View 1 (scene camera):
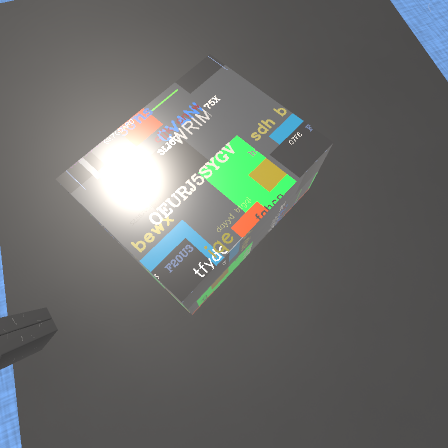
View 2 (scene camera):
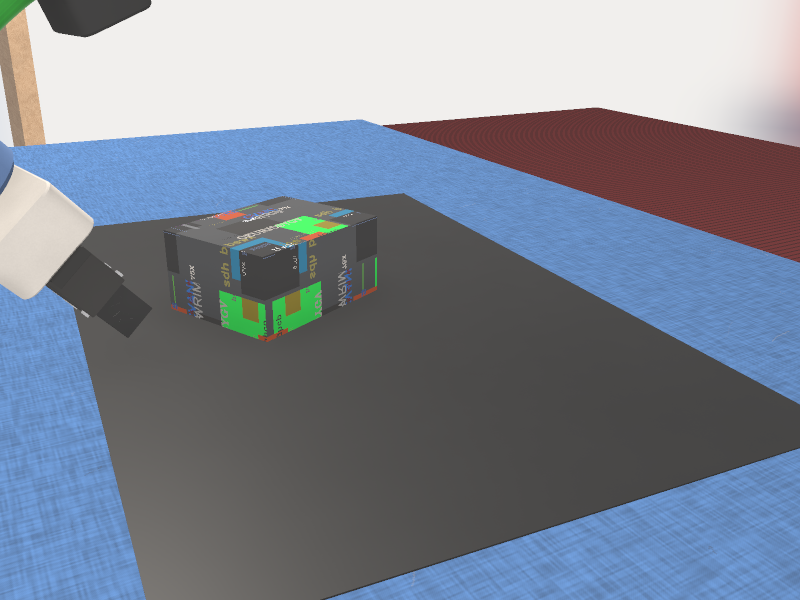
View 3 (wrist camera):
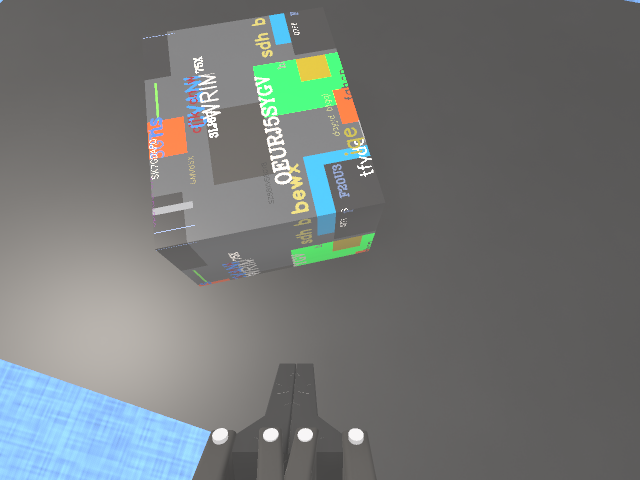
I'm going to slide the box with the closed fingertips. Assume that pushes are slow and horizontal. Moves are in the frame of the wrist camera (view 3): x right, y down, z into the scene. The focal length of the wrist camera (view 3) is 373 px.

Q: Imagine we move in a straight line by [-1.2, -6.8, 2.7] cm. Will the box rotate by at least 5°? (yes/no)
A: no

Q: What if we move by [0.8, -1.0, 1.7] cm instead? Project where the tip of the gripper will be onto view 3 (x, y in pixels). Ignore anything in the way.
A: [317, 348]

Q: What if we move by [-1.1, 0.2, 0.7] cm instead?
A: [271, 384]

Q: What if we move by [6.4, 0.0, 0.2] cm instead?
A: [453, 383]
